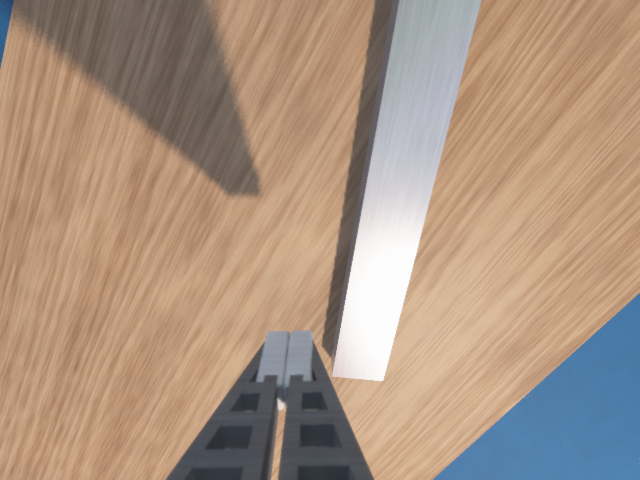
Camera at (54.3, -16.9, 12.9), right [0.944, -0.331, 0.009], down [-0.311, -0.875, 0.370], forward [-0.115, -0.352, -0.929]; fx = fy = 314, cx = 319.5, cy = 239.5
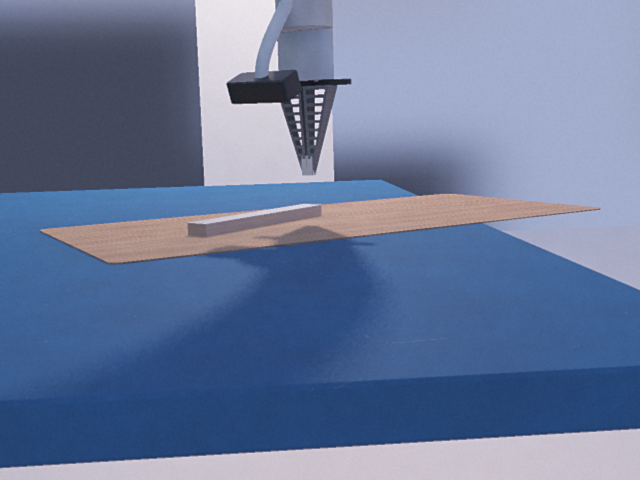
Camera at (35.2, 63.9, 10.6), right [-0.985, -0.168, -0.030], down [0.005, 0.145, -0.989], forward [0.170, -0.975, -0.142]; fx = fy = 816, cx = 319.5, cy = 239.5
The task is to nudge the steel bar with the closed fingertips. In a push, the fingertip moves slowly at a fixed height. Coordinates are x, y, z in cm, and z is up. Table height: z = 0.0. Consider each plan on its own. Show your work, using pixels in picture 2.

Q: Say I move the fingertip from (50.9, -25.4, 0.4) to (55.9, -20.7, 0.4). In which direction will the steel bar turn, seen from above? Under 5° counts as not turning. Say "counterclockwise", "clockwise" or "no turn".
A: Center of mass: (259, 218)
Path: (318, 214) to (264, 219)
The line of the push goes through the center of mass.
The fingertip meets that side 70° from head-on, so it slides along it, and the force ends up right of the center of mass.
That turns it counterclockwise.
Answer: counterclockwise

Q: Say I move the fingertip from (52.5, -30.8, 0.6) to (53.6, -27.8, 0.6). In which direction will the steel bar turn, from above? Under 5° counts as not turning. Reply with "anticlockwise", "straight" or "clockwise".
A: Center of mass: (259, 218)
Path: (312, 207) to (298, 210)
The line of the push goes through the center of mass.
That leaves almost no lever to turn it.
Answer: straight

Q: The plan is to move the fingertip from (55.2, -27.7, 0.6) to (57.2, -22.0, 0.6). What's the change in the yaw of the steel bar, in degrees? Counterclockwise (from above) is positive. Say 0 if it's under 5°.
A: Center of mass: (259, 218)
Path: (285, 211) to (256, 217)
Looking along the push, its line passes 1.3 cm right of the center of mass.
The fingertip meets that side 83° from head-on, so it slides along it, and the force ends up near the center of mass.
Answer: 0
